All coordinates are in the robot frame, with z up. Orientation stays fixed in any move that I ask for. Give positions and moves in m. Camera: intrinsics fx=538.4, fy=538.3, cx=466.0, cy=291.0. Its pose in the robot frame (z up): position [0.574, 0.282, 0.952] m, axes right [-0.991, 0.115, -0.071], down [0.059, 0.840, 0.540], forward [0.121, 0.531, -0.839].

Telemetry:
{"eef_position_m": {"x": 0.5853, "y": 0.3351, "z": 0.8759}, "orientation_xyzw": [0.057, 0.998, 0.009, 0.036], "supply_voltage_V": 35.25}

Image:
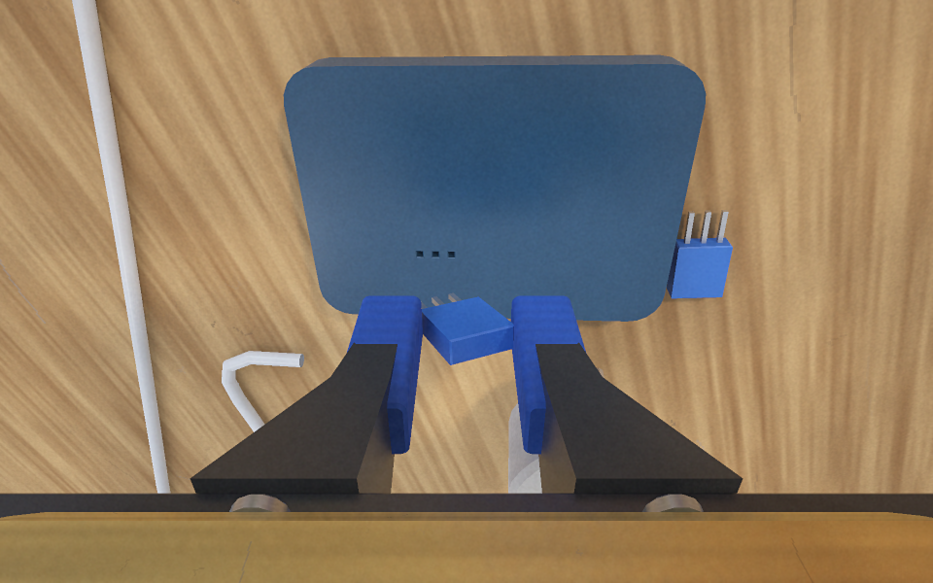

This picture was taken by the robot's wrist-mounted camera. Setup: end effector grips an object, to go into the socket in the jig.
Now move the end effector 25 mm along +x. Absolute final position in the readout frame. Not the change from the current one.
{"x": 0.6103, "y": 0.3351, "z": 0.8759}
